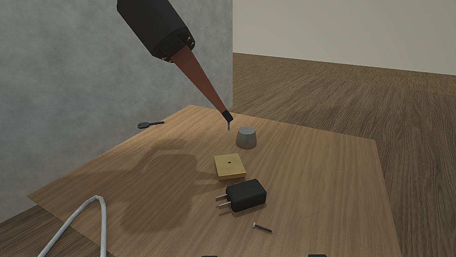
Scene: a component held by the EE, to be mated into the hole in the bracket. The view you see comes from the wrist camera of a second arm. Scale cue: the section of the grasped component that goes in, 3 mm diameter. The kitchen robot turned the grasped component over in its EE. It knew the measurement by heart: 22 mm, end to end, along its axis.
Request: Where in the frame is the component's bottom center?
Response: (228, 130)

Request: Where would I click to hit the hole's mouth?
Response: (229, 162)

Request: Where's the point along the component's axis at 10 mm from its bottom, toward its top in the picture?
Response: (228, 123)

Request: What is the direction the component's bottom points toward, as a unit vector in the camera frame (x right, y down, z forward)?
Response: [0.01, 0.88, 0.47]

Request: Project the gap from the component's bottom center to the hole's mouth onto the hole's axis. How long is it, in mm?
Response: 55.1 mm

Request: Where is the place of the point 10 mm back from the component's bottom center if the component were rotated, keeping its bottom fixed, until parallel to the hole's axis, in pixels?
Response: (228, 123)

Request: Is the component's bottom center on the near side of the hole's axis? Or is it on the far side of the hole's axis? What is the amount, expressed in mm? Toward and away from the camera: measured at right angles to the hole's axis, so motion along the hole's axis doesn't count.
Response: Hard to tell from this view: probably between 5.0 mm to the near side and 5.0 mm to the far side. I'd look again from closer, or from another side.

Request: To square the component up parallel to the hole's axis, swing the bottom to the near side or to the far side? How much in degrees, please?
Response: Can't tell exactly from this view: probably between 14 degrees to the near side and 39 degrees to the far side. A closer look or another angle would help.

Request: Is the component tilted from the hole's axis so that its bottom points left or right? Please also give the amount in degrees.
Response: Unclear from this view: probably between 16 degrees left and 17 degrees right. I'd look again from closer, or from another side.
